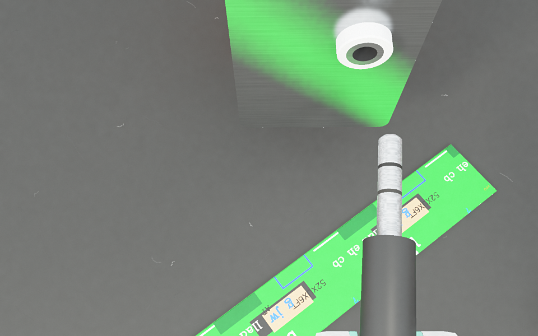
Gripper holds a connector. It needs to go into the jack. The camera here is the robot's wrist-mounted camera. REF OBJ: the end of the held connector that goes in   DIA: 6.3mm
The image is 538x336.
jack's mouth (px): [364, 54]
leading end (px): [390, 137]
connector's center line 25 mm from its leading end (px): [389, 223]
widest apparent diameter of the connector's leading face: 16 px
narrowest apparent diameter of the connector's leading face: 7 px
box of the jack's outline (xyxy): [352, 46, 377, 61]
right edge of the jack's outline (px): [377, 52]
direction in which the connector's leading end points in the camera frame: [0.10, -0.92, 0.39]
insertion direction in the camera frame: [0.00, -0.92, 0.39]
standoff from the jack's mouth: 19.7 mm
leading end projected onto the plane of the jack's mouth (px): [384, 76]

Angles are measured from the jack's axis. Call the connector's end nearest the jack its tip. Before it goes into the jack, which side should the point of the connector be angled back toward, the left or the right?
It should be angled back toward the left.

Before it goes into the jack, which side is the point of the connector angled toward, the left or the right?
It's angled toward the right.

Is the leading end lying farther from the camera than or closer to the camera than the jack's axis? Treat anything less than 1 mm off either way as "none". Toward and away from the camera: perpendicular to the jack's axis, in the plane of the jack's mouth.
farther

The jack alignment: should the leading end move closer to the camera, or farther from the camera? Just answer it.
closer

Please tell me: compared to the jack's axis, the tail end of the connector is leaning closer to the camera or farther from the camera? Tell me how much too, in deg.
1.7° closer

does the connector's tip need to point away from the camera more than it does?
no

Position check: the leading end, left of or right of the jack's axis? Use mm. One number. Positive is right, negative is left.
4.6
